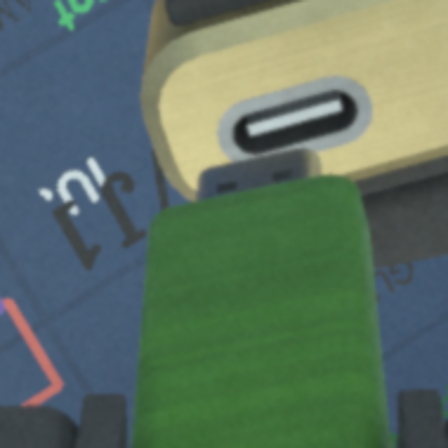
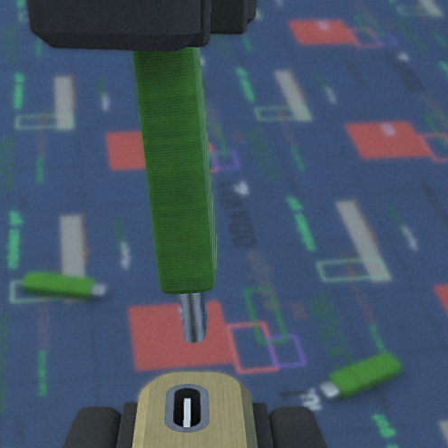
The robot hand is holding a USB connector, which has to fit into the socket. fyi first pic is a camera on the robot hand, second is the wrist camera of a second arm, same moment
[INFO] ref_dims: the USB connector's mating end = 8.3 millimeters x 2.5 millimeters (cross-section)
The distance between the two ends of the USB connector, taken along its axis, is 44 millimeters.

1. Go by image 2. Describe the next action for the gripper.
Tilt the USB connector's rear end 5° right, pivoting on its leading end. Turn it 3° counterclockwise, as seen from its rear end. Move the USB connector 1.1 mm left and 2.3 mm to the near side. Then push it straight in.
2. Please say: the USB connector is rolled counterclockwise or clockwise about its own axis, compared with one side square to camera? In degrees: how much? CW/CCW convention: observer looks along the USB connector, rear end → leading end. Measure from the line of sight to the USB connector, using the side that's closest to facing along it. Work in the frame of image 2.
6° clockwise
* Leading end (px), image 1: [259, 171]
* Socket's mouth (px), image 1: [294, 122]
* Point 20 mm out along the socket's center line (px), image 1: [301, 251]
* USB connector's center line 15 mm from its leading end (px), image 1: [260, 299]
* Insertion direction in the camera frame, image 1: [-0.02, -0.36, 0.93]
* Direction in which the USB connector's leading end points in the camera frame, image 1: [-0.02, -0.45, 0.90]
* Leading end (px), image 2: [196, 329]
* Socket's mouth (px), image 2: [187, 407]
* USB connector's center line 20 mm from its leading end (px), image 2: [179, 163]
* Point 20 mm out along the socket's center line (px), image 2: [186, 249]
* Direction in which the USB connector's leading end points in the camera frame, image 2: [0.09, 0.94, 0.32]
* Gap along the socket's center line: 9.2 mm
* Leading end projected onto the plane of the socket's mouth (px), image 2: [196, 397]
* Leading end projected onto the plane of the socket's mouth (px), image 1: [258, 117]
